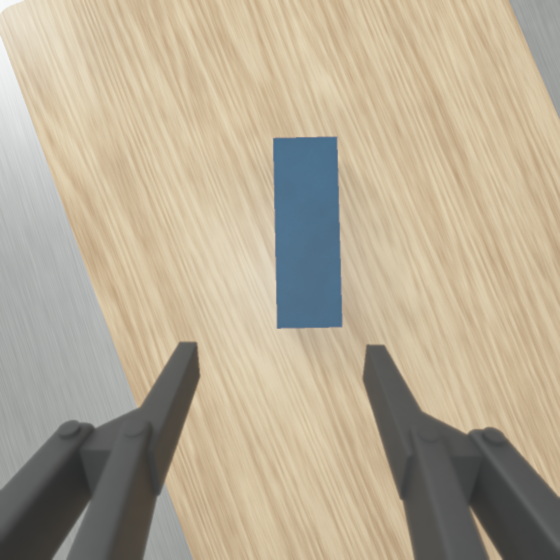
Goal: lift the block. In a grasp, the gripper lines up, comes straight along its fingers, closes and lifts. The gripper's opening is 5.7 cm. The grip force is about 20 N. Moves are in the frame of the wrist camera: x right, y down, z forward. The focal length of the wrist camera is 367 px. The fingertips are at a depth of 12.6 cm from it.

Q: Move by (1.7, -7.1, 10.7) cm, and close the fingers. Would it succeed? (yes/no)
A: yes

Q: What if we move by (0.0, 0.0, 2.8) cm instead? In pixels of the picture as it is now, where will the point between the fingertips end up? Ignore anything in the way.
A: (281, 346)

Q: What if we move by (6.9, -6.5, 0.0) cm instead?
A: (481, 174)

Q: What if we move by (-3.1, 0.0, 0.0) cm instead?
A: (191, 361)

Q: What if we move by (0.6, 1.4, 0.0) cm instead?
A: (298, 400)
